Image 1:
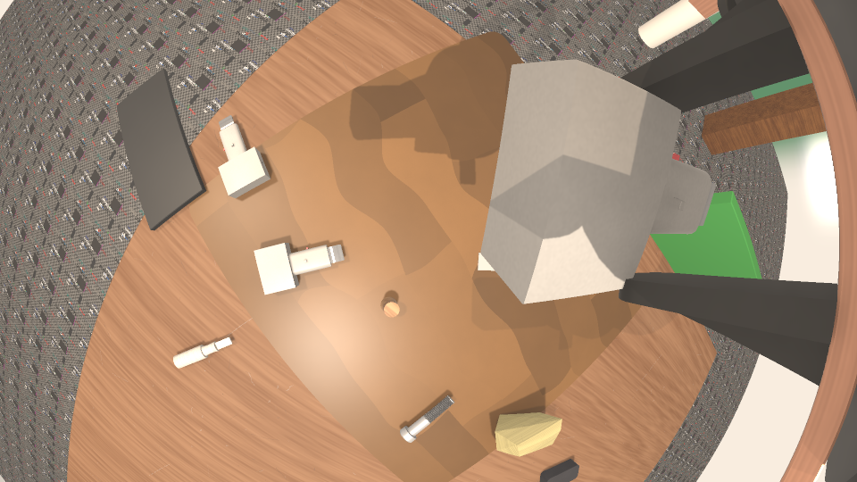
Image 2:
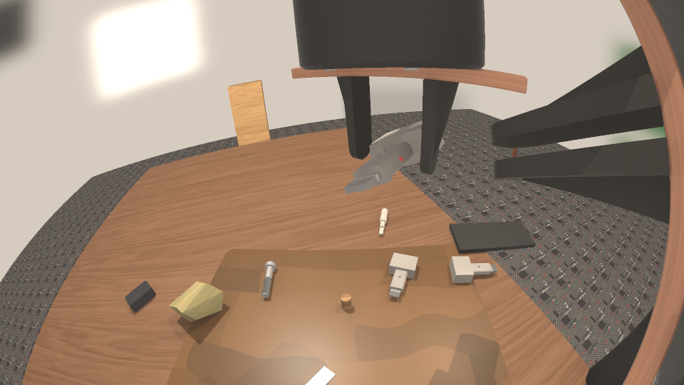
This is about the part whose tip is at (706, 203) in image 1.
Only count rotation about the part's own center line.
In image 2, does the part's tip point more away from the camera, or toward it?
Toward
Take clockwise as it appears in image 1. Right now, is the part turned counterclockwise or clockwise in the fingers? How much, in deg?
Clockwise, 26.1 deg
